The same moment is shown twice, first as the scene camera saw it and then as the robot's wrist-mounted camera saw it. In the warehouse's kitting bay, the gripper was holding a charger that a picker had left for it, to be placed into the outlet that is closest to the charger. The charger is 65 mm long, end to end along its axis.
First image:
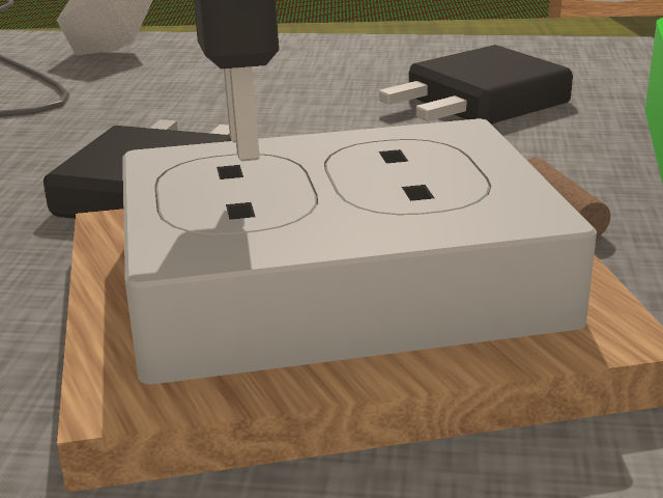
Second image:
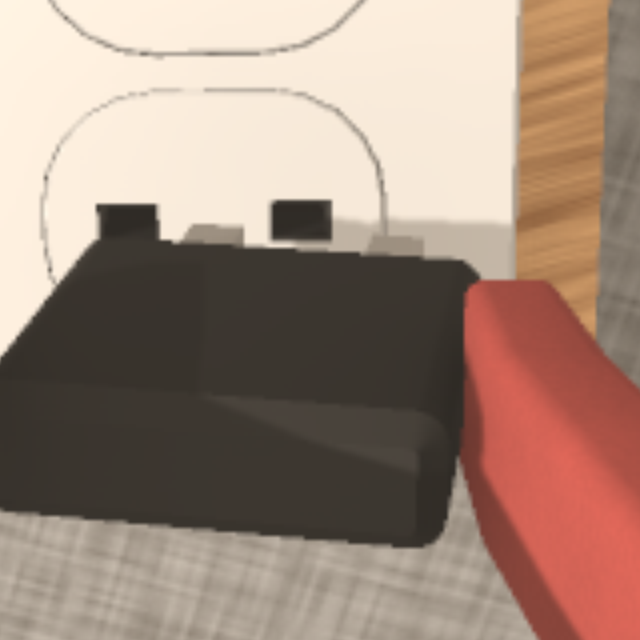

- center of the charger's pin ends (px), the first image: [244, 148]
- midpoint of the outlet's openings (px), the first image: [234, 190]
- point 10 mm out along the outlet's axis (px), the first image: [231, 148]
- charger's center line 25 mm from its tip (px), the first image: [233, 26]
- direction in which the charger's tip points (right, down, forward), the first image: [0.06, 0.96, 0.28]
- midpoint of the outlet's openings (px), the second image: [214, 223]
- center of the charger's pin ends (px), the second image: [307, 244]
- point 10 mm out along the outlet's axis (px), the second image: [214, 248]
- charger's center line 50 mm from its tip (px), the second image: [230, 409]
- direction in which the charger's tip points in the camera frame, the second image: [0.19, -0.32, 0.93]
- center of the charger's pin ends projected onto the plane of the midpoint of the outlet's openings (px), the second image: [302, 209]
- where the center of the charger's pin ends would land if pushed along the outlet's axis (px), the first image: [248, 210]
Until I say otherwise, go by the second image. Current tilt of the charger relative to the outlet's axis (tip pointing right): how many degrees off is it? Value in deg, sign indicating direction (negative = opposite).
11.2
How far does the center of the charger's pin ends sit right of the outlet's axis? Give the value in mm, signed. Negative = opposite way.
11.4
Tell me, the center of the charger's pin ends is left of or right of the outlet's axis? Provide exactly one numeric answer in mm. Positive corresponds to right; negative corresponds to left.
11.4
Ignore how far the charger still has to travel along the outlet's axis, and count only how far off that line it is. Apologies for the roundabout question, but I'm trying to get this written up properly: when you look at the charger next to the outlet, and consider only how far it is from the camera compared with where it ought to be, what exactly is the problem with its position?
It's too close to the camera
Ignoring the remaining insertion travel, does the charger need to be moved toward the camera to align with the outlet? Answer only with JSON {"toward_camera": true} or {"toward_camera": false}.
{"toward_camera": false}
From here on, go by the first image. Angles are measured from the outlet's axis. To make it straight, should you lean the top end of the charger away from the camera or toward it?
toward
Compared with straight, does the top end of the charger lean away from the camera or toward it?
away
